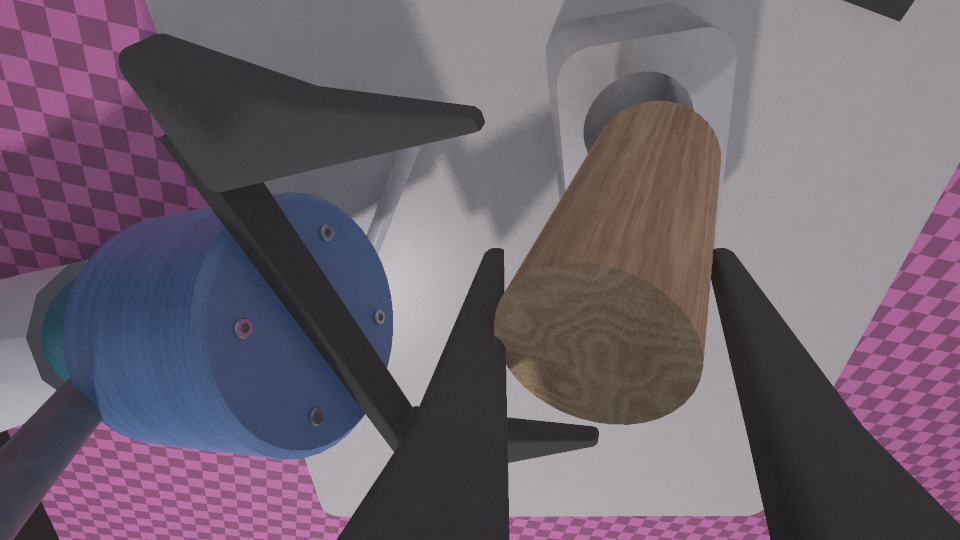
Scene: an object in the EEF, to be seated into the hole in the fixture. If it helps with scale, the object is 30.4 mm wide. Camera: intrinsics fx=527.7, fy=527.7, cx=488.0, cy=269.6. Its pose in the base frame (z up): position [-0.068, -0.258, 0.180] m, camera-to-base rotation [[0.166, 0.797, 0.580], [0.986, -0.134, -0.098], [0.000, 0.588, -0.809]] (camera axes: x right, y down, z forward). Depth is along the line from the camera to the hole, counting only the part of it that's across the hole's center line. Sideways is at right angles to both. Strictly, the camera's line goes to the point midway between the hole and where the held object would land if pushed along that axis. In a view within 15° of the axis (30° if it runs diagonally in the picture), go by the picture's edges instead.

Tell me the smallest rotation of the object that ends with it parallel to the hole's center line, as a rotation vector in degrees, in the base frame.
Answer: [-21, 4, 0]
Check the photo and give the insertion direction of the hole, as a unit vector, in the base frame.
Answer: [0.00, 0.00, -1.00]
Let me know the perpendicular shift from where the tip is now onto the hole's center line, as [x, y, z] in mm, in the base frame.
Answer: [0.2, 1.3, 0.0]
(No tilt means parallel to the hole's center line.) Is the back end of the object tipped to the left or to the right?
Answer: left
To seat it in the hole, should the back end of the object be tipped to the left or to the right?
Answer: right
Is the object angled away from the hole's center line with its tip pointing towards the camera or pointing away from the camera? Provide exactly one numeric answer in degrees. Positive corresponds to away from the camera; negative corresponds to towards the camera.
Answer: 14
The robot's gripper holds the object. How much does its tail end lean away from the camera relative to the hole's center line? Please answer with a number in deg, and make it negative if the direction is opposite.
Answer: -14
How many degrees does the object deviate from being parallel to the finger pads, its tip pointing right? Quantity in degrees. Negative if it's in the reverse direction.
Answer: 22
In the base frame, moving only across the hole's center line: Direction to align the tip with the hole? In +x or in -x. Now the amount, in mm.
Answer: 0.2 mm +x
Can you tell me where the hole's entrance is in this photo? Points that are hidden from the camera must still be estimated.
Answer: x=638, y=127
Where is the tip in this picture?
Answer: x=654, y=162
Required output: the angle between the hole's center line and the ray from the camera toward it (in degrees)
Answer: 26
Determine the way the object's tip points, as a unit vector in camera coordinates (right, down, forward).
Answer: [0.37, -0.54, 0.76]
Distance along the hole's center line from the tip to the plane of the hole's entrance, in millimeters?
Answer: 23.3 mm
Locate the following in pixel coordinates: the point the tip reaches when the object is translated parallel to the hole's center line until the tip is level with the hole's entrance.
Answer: x=633, y=127
